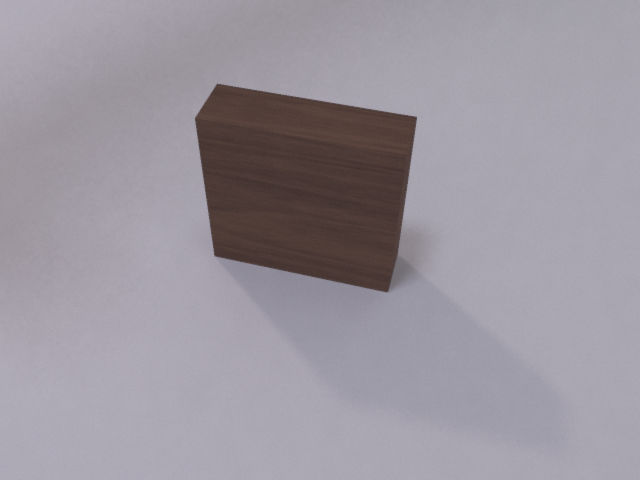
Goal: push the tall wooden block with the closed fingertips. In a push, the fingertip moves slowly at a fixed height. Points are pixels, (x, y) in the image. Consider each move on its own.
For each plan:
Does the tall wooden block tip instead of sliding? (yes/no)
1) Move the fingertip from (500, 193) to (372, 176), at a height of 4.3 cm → no
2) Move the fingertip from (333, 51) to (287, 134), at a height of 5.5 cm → yes
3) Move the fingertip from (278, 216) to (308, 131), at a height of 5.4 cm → yes
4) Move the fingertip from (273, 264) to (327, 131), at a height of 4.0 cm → yes
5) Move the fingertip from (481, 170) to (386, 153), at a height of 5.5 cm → no
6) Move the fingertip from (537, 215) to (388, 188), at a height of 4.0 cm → no
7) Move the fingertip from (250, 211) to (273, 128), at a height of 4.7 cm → yes
